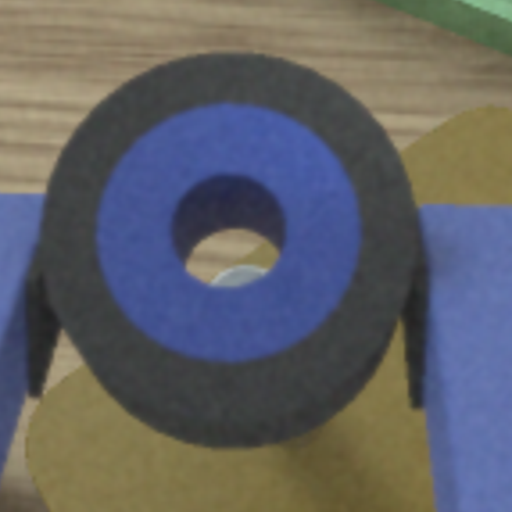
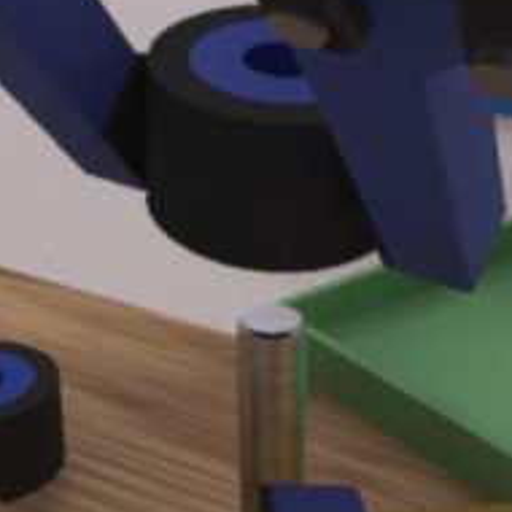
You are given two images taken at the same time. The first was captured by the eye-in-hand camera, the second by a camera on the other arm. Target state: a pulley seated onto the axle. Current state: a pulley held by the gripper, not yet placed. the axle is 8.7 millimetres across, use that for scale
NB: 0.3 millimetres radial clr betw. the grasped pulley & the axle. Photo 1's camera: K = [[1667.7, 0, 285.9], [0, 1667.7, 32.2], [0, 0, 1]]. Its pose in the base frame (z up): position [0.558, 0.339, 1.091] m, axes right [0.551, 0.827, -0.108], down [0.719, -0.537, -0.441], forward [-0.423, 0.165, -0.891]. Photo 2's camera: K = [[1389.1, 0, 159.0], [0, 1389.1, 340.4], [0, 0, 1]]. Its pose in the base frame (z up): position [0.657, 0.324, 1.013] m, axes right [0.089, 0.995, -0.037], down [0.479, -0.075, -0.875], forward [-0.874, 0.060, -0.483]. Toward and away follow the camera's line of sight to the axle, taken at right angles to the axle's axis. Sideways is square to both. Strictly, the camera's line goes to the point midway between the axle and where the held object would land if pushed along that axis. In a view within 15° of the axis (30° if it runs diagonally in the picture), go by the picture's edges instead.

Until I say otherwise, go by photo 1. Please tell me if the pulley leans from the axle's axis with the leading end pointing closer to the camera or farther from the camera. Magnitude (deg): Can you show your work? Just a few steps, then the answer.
If it were straight, the pulley would be seen about 20° from end-on
It's seen about 12° from end-on
Its top leans 20 - 12 = 8° closer to the camera, so its leading end points farther from the camera
So: 8° farther
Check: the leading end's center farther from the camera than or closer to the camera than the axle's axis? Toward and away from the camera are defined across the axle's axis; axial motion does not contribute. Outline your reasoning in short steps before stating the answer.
Photo 1: leading end at (235, 279), axle at (243, 304)
Photo 2: leading end at (274, 205), axle at (272, 318)
Let g be the gap along the axis, d the offset away from photo 1's camera, and s the offset to the right in photo 1
s ≈ 0.3 mm
In photo 1 it looks 2.3 mm out along the axis: 0.32 g + 0.95 d = 2.3
In photo 2 it looks 13.3 mm out along the axis: 0.88 g + 0.47 d - 0.01 s = 13.3
Solving: g = 16.9 mm, d = -3.3 mm
So: closer
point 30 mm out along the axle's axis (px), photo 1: (196, 198)
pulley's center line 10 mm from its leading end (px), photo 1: (231, 254)
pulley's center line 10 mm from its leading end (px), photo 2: (279, 129)
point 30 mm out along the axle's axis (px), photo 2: (272, 87)
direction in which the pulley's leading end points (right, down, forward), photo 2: [-0.01, 0.80, 0.60]
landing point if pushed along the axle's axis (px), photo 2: (273, 330)
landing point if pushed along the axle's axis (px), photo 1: (258, 331)
